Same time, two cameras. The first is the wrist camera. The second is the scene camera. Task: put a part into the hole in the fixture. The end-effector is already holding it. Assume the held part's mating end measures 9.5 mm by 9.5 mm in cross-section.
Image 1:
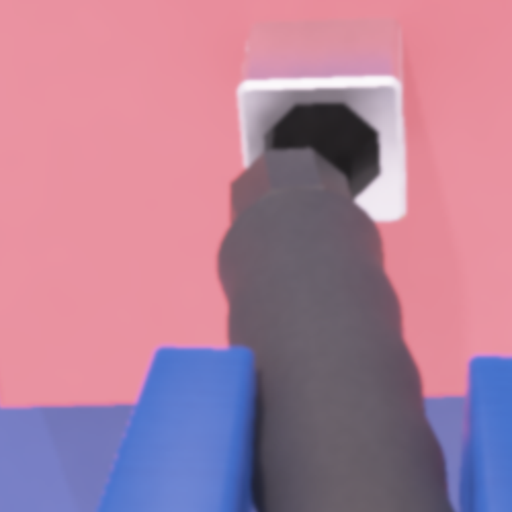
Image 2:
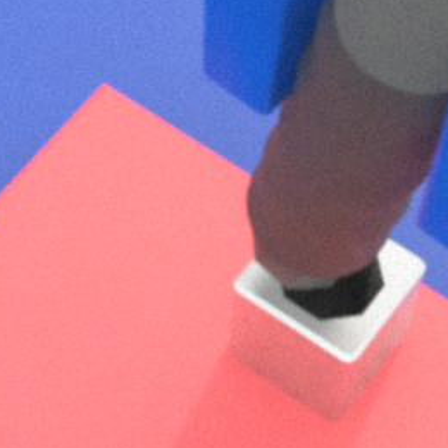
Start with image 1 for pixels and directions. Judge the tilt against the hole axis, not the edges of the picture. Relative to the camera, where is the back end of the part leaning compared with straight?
Away from the camera

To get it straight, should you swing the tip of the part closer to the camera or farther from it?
farther

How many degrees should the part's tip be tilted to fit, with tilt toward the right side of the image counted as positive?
11°

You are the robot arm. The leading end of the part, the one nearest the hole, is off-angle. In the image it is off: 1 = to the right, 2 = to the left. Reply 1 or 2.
2

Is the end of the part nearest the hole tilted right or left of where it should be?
left

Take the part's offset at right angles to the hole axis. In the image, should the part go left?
No

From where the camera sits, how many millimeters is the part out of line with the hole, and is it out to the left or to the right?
2.6 mm, to the left

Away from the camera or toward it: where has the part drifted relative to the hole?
Away from it
